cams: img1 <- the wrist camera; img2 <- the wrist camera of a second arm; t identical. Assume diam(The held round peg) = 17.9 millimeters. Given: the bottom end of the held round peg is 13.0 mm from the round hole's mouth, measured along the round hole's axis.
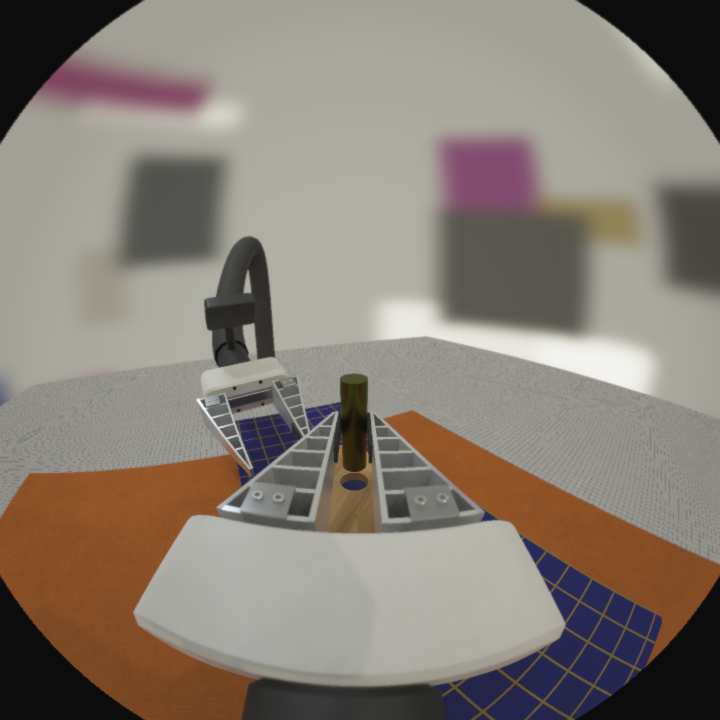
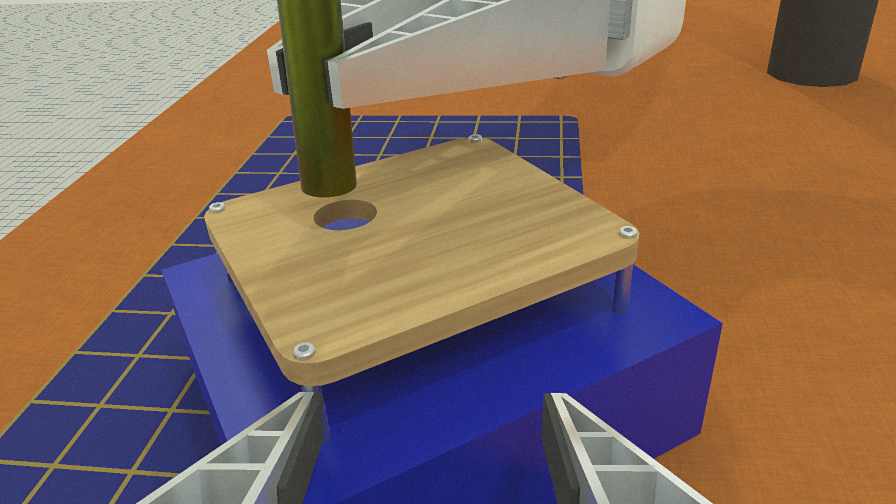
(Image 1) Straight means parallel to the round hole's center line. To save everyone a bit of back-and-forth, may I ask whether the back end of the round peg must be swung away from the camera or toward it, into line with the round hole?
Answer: Away

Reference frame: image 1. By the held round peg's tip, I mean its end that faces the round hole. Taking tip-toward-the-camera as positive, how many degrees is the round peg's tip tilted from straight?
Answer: -3.1 degrees

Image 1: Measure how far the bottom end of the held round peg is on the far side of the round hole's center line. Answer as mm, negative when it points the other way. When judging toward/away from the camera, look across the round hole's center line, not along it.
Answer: 5.1

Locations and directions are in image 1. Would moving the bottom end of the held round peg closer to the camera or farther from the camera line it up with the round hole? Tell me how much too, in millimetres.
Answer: Closer, 5.1 mm
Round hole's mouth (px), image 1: (354, 481)
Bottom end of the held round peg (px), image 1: (354, 464)
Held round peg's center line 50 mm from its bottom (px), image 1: (354, 406)
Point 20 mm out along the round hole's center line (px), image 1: (354, 460)
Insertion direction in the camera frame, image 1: [0.00, 0.97, 0.25]
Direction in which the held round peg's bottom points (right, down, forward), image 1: [0.00, 0.95, 0.30]
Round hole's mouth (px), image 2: (345, 214)
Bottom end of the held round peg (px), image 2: (329, 185)
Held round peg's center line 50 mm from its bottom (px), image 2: (311, 27)
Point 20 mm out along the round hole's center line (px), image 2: (337, 160)
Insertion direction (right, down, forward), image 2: [0.05, 0.85, 0.53]
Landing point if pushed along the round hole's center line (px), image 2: (334, 220)
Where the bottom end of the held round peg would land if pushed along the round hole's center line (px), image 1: (354, 477)
